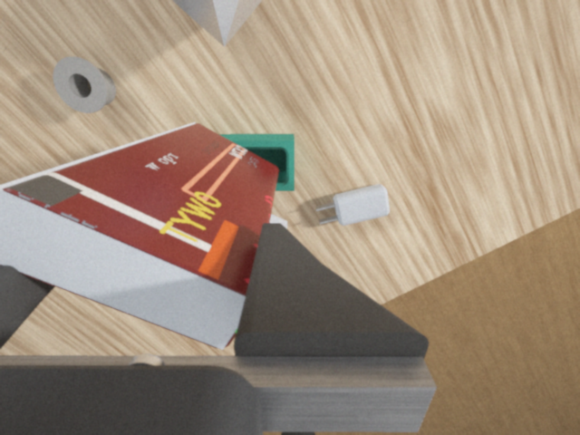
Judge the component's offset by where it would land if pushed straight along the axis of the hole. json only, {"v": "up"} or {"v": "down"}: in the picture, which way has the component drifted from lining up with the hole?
{"v": "up"}

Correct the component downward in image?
Yes

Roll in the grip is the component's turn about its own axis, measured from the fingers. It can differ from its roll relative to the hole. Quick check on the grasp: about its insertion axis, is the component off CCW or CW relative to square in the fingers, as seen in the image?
CW

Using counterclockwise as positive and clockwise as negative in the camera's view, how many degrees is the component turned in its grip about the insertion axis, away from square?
-30°

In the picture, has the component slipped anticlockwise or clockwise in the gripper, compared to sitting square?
clockwise

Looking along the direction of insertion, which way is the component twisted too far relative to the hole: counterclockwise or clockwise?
clockwise

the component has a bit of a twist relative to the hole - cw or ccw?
cw

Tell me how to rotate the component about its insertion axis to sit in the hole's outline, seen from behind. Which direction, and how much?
Counterclockwise, 30 degrees

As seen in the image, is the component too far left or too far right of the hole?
Too far left

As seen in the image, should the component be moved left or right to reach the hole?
Right
